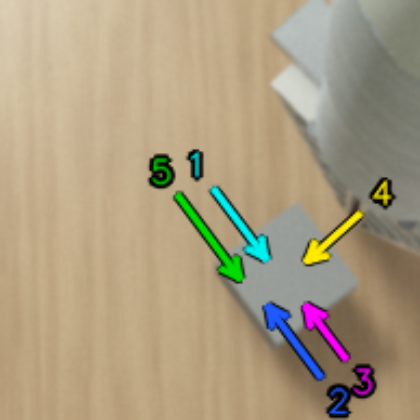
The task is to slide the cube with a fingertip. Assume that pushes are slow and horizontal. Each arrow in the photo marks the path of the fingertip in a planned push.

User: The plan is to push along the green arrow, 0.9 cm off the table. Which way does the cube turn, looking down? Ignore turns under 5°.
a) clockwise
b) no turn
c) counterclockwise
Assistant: c
